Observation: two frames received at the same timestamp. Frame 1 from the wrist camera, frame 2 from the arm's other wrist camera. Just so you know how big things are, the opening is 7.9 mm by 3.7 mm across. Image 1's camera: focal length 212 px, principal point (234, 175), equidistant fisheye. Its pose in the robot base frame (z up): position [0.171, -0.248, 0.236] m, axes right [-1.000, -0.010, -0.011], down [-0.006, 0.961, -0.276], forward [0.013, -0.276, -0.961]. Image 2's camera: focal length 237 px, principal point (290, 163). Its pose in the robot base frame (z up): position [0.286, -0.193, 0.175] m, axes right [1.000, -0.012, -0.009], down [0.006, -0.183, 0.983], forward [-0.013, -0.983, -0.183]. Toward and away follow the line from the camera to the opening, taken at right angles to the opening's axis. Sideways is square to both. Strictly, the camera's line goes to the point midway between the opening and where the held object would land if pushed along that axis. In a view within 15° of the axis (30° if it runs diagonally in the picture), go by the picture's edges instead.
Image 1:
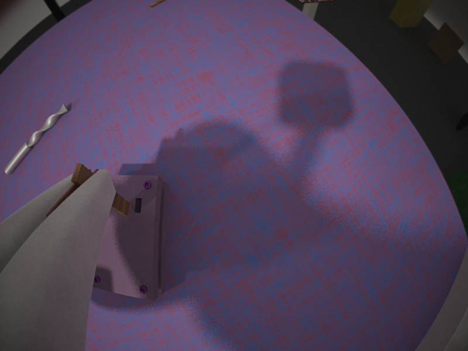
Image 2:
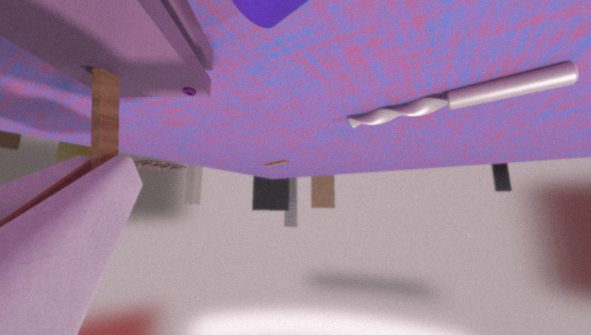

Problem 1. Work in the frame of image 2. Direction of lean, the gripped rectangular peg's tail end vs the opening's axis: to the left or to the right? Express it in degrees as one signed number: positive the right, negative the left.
6
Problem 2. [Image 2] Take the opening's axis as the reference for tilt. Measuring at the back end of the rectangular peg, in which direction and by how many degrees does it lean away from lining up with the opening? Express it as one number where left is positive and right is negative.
-6°
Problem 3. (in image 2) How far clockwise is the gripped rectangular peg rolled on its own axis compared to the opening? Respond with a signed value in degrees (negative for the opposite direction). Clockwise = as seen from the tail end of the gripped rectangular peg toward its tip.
0
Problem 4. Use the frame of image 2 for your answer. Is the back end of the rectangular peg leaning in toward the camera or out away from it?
away
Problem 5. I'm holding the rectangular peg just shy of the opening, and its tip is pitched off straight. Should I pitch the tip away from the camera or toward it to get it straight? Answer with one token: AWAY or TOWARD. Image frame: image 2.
AWAY
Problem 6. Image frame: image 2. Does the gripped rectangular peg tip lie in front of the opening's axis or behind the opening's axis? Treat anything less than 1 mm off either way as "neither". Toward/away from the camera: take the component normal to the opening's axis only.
in front
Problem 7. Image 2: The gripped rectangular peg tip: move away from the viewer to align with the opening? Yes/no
yes
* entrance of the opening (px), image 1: (138, 205)
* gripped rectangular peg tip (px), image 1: (126, 209)
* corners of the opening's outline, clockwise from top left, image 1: (135, 197), (141, 198), (140, 213), (134, 212)
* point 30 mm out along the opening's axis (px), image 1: (106, 194)
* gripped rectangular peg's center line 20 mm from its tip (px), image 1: (107, 195)
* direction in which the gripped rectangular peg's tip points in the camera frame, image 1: [0.01, 0.43, 0.90]
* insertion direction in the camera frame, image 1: [0.01, 0.28, 0.96]
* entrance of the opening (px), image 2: (95, 73)
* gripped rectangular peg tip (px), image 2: (106, 73)
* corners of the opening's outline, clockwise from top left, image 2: (78, 65), (91, 65), (111, 79), (99, 79)
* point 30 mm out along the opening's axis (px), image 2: (79, 166)
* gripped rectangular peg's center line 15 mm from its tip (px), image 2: (105, 122)
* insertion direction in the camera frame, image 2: [0.01, -0.98, 0.18]
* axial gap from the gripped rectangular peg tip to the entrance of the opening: 2 mm
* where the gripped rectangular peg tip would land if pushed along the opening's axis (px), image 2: (107, 68)
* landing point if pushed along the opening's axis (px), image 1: (128, 209)
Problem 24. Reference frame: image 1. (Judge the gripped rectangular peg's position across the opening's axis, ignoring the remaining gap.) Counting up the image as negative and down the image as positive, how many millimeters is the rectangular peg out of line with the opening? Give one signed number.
+4 mm
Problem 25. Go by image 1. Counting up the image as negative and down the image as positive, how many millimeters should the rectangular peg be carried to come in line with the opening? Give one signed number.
-4 mm
